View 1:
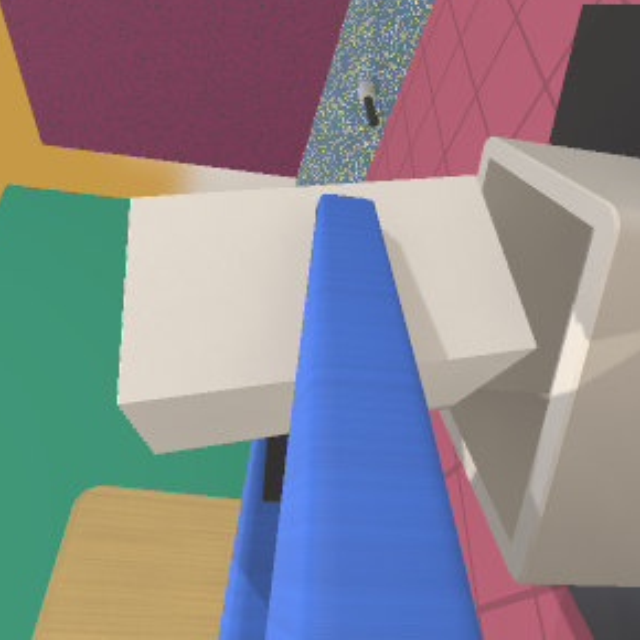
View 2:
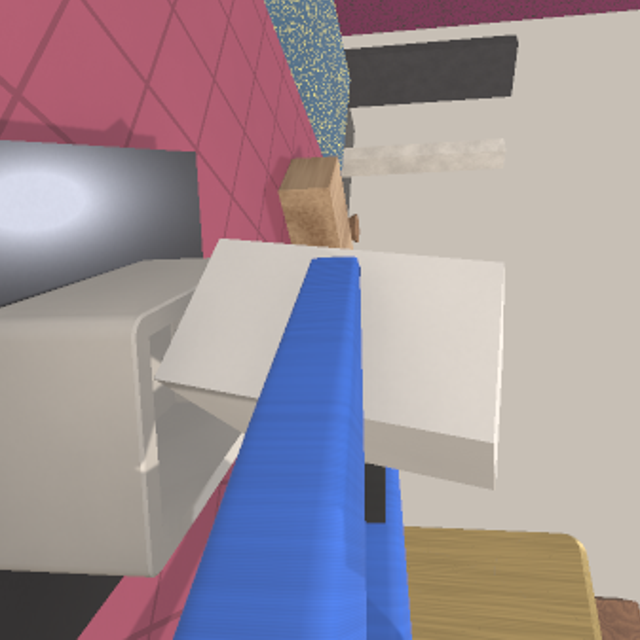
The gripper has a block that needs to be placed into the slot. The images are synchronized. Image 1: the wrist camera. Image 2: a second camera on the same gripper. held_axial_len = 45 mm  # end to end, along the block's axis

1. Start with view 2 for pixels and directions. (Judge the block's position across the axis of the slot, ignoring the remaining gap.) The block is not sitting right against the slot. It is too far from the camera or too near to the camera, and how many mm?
Too near to the camera, by 2.3 mm.

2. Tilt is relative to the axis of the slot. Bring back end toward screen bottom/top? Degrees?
Toward screen top, 8.3°

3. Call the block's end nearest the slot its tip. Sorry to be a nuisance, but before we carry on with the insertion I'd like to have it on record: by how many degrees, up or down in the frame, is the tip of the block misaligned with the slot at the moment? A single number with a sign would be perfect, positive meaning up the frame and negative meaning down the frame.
+8.3°

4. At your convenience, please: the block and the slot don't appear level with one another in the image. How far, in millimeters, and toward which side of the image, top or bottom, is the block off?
Toward the top, 5.4 mm

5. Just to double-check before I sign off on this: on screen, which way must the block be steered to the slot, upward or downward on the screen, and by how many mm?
Downward, 5.4 mm

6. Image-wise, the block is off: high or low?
High

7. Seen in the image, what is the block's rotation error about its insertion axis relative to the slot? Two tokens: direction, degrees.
clockwise 41.2

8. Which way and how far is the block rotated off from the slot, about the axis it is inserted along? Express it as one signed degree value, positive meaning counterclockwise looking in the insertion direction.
-41.2°

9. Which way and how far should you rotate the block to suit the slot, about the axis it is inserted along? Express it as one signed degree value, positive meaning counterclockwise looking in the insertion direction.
+41.2°

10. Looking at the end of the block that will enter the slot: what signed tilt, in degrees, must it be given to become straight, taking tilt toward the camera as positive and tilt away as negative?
7.4°

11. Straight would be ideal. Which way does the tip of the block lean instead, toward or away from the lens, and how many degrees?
Away from the lens, 7.4°
